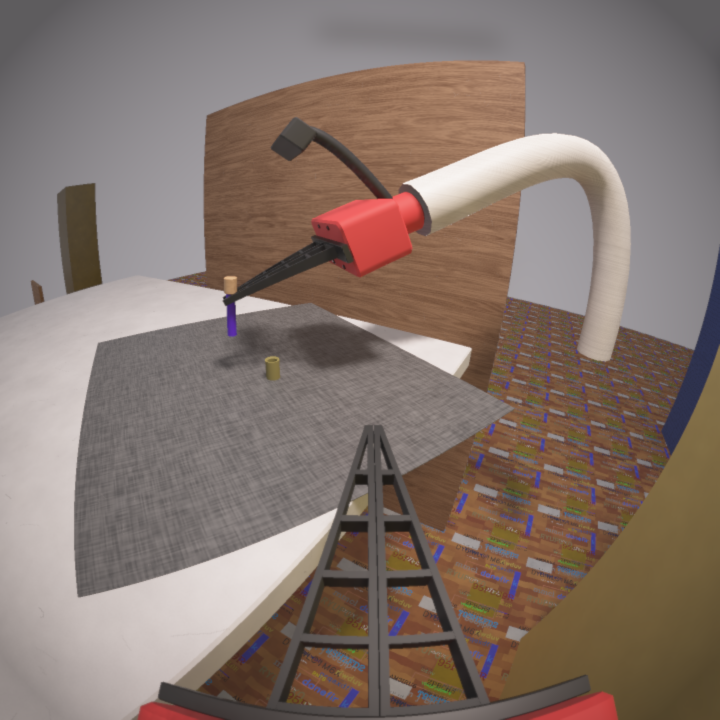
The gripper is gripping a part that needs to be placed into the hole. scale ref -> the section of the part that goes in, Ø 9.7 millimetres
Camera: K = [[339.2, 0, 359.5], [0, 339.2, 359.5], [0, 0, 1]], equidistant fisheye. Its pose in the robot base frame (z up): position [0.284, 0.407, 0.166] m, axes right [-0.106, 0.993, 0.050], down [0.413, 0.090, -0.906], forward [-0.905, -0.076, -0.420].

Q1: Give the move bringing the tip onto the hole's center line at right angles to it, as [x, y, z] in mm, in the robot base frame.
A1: [1.2, 43.8, 0.0]
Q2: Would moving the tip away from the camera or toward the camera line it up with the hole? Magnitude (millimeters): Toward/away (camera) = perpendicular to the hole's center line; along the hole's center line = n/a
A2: Hard to tell from this view: somewhere between 25.0 mm toward and 15.0 mm toward. A closer look or another angle would help.
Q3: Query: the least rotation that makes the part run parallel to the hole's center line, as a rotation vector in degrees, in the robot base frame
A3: [3, 0, 0]
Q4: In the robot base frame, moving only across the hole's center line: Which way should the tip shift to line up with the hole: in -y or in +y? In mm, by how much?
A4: +y, 43.8 mm
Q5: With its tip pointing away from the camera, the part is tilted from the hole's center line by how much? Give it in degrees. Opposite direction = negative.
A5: 2
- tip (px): [232, 334]
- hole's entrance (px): [272, 359]
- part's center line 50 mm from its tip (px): [230, 287]
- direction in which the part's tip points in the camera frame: [-0.10, 0.90, 0.43]
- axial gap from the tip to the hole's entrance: 23.2 mm
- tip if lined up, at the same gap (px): [270, 338]
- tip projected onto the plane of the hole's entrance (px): [234, 355]
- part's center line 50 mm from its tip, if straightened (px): [228, 287]
